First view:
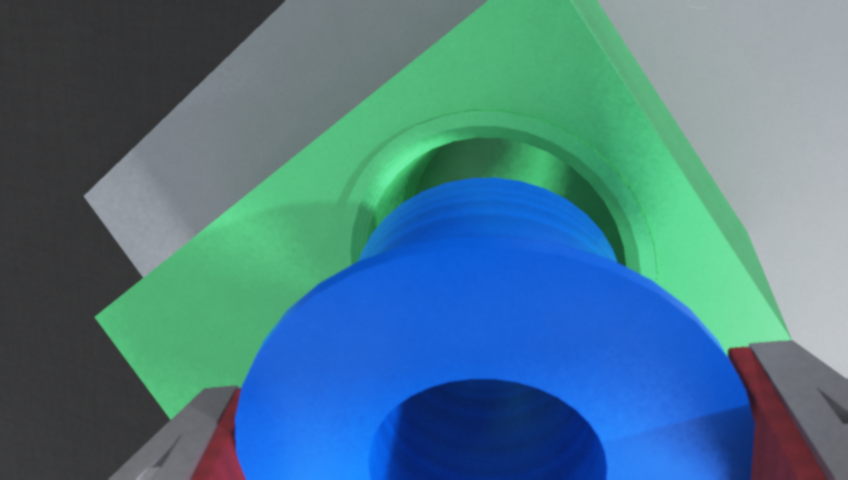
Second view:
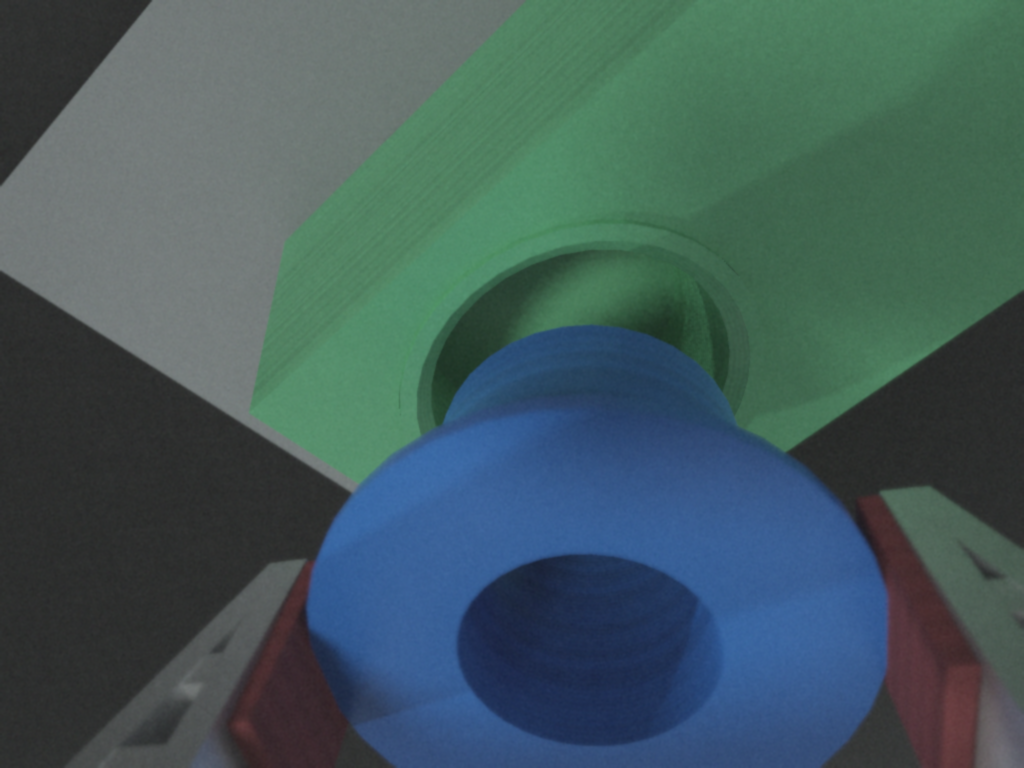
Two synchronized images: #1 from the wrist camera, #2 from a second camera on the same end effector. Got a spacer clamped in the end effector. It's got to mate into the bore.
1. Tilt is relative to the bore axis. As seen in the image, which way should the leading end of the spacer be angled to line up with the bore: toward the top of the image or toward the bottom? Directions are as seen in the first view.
bottom
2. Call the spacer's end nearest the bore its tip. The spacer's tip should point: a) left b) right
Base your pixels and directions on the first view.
b
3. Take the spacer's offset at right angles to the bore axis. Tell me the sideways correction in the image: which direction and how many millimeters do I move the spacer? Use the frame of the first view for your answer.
Left, 2.8 mm
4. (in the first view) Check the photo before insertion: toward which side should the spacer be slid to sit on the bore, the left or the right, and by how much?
The left, 2.8 mm
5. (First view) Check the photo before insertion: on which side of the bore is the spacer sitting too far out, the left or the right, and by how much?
The right, 2.8 mm
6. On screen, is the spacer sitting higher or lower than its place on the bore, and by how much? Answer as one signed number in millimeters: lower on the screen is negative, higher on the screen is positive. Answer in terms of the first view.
+0.7 mm
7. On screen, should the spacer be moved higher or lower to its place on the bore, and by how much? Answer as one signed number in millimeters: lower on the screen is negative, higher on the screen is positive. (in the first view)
-0.7 mm
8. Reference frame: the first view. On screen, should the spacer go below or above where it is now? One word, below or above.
below
